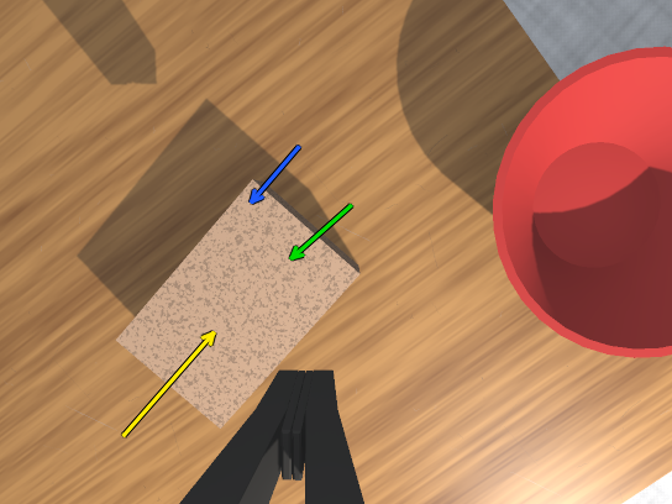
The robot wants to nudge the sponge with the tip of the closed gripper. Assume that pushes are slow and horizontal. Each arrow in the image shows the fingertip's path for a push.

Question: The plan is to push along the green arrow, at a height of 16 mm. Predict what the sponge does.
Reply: It slides along with almost no turn.
